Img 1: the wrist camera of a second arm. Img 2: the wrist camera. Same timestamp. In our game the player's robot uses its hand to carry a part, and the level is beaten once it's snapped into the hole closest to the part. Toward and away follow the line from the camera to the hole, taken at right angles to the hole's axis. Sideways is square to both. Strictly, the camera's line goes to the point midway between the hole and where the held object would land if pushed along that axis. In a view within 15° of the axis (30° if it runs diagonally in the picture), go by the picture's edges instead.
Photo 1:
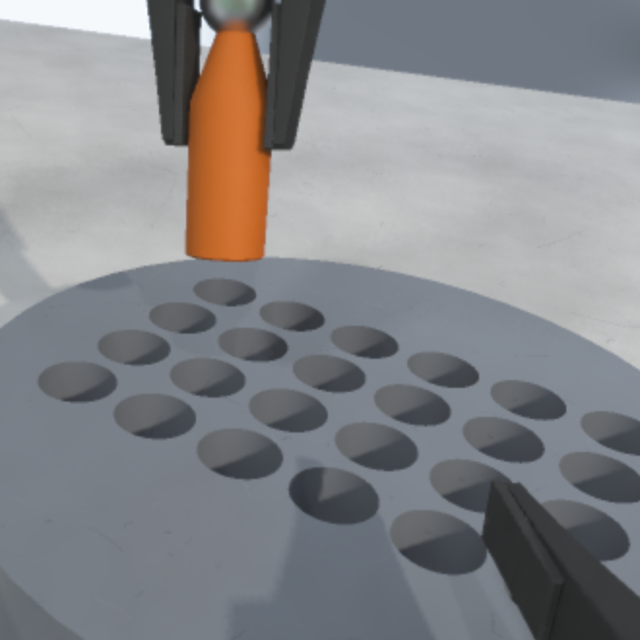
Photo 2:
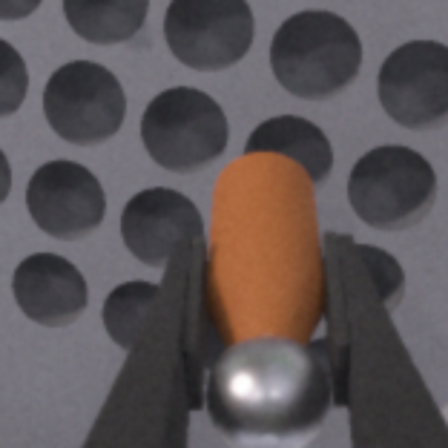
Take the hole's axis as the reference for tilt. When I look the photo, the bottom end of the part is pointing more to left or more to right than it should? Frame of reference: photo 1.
right
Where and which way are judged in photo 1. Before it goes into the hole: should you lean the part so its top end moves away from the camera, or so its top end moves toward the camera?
toward
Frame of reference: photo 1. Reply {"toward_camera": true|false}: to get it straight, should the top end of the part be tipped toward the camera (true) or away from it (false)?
{"toward_camera": true}
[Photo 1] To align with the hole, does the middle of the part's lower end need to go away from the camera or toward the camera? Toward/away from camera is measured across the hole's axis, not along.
away
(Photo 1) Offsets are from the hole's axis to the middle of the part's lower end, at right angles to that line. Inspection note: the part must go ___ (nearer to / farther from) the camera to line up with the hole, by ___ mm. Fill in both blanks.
Farther from, 1.8 mm
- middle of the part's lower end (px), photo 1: (224,256)
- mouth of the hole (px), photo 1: (207,376)
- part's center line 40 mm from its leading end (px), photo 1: (235,39)
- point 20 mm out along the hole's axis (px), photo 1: (216,297)
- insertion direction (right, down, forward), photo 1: [-0.09, 0.80, 0.60]
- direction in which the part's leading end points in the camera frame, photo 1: [-0.04, 0.93, 0.37]
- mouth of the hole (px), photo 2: (288,159)
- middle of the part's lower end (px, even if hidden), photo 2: (263,195)
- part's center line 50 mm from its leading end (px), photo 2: (268,412)
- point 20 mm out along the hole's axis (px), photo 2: (277,188)
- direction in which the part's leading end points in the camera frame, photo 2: [-0.01, -0.51, 0.86]
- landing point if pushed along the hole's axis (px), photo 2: (282,151)
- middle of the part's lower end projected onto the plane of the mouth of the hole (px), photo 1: (210,381)
